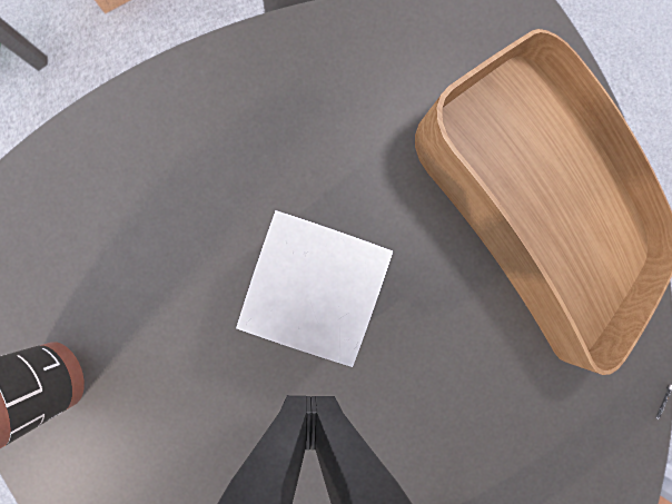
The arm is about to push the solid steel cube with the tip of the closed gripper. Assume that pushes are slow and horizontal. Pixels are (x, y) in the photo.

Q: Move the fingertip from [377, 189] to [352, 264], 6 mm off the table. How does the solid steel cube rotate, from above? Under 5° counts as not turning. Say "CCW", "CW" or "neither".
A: CW
